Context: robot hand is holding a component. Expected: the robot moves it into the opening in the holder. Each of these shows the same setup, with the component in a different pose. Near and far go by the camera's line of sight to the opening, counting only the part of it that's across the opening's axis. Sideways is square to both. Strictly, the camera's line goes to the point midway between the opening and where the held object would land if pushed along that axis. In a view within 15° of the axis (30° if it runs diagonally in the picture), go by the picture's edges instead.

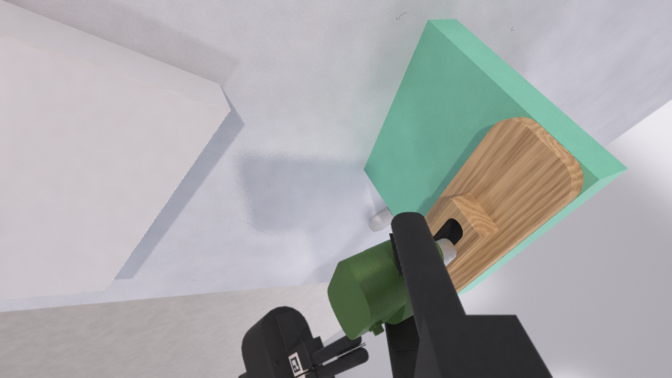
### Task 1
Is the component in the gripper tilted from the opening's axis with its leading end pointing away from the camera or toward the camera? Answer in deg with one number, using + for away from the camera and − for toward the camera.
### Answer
-4
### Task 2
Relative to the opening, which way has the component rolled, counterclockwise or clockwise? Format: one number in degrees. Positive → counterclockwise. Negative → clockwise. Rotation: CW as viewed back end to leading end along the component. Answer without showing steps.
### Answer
-2
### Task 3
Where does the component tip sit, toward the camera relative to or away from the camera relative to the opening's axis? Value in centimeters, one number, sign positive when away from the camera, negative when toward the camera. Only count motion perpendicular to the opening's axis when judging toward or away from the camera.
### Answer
-0.18
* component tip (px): x=440, y=256
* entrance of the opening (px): x=444, y=239
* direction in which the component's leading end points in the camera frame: [0.88, -0.30, 0.38]

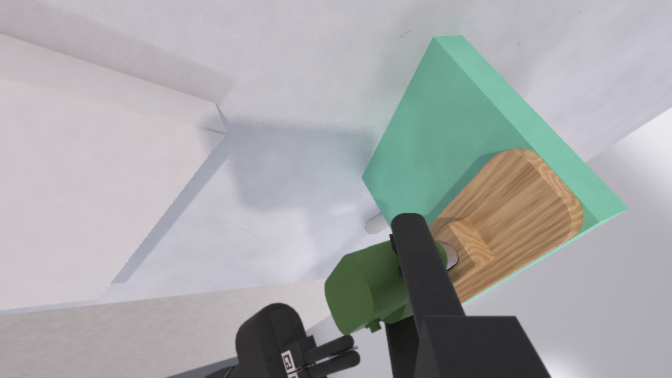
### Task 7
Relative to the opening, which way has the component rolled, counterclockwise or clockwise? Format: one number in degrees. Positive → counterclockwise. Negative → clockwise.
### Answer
-2
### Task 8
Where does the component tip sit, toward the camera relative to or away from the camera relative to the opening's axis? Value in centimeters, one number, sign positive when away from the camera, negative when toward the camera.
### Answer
-0.39
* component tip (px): x=440, y=261
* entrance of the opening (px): x=440, y=262
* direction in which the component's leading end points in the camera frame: [0.88, -0.19, 0.43]
